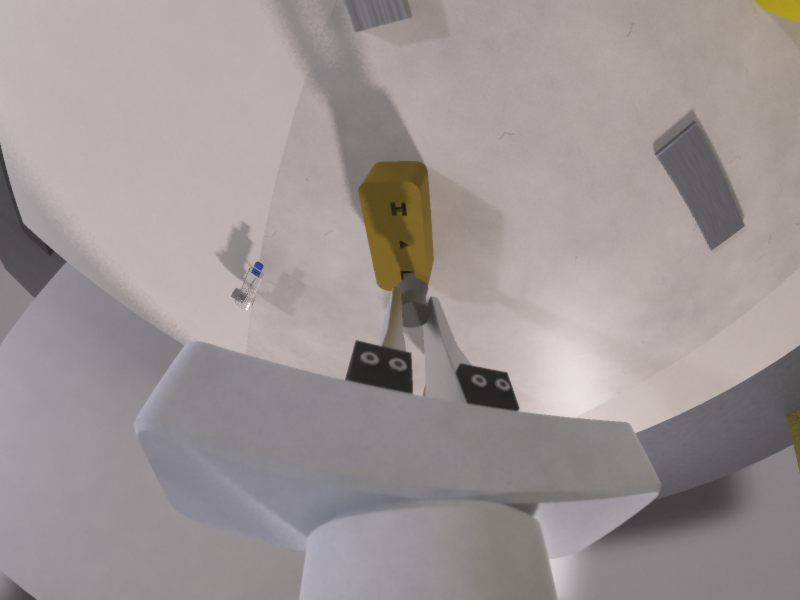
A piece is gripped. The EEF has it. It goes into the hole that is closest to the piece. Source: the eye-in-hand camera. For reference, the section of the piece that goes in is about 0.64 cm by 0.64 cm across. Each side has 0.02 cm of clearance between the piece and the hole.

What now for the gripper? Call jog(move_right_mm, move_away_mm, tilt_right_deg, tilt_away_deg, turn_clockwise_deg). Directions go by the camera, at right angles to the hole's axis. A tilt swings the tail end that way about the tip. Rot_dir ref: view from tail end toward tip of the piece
jog(-1.8, 0.9, -9, 18, 4)
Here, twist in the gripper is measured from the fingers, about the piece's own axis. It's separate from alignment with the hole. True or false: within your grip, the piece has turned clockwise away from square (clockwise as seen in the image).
False
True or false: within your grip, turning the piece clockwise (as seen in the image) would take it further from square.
False
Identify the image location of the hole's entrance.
[407, 276]
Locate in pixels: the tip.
[410, 277]
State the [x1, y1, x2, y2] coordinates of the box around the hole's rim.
[400, 271, 413, 281]
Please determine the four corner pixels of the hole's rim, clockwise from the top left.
[400, 271], [412, 271], [413, 281], [401, 280]
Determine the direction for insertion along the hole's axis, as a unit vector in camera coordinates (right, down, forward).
[0.22, -0.70, 0.68]
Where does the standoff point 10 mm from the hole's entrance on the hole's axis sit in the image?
[403, 288]
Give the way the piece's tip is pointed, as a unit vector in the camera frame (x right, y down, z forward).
[0.00, -0.50, 0.87]
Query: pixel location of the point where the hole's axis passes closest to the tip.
[406, 278]
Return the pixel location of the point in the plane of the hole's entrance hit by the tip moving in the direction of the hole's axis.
[410, 275]
